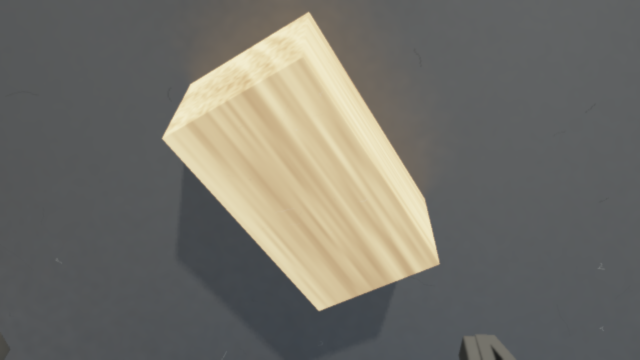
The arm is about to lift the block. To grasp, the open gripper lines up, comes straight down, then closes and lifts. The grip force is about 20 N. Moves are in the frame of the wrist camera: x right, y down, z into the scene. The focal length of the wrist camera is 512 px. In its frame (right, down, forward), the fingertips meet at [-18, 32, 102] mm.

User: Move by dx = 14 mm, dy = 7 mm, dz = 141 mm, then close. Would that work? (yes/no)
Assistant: no
